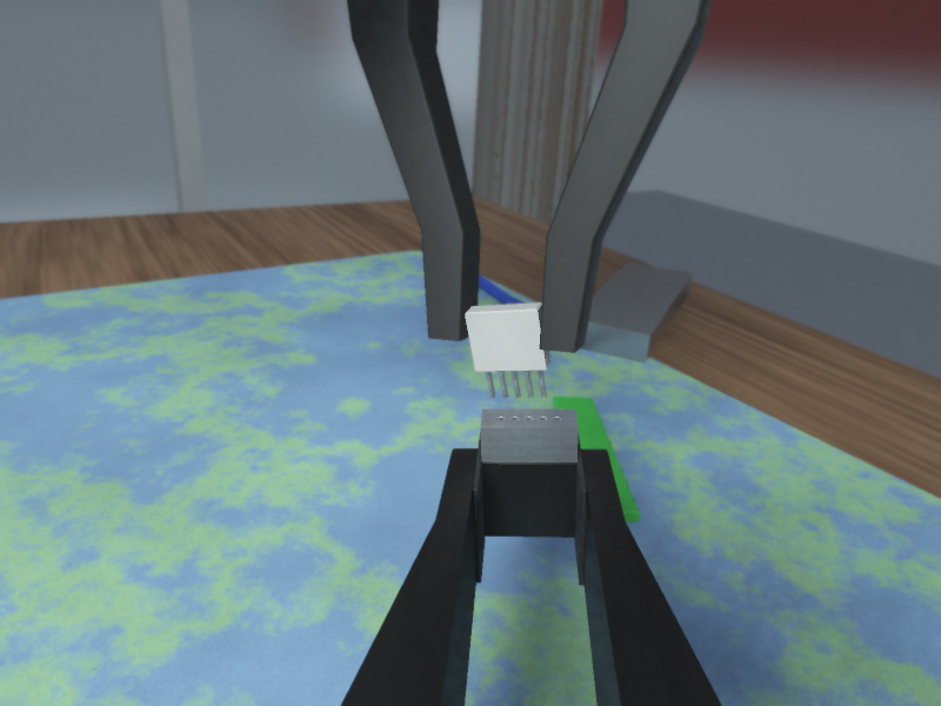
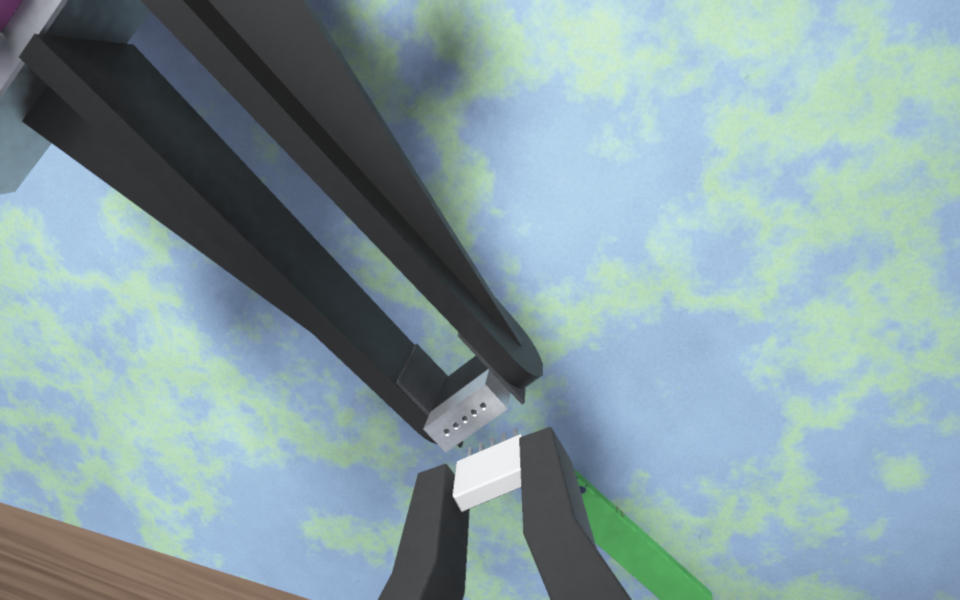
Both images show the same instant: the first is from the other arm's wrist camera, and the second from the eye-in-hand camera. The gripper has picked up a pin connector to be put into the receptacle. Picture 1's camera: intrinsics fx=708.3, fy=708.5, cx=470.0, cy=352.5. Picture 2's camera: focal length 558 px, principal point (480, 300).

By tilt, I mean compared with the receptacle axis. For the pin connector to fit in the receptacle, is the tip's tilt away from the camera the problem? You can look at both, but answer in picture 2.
Yes

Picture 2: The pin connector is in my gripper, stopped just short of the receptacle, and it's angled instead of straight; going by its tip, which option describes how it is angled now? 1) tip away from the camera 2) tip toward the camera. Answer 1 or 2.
1

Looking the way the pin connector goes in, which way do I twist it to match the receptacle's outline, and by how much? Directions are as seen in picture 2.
Counterclockwise, 15°

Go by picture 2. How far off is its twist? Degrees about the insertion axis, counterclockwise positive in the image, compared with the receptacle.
-15

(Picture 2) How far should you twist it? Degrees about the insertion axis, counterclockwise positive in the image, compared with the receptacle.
+15

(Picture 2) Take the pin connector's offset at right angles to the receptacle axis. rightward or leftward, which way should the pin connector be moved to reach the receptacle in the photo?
leftward

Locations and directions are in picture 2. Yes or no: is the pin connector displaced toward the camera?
No

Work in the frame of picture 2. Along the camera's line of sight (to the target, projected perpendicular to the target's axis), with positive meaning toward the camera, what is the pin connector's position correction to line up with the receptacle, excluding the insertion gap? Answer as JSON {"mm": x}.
{"mm": 2.3}

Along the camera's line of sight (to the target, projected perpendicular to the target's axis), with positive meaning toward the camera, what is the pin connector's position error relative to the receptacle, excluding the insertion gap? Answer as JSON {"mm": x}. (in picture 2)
{"mm": -2.3}

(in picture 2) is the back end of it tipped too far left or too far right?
right

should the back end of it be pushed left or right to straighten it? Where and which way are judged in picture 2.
left
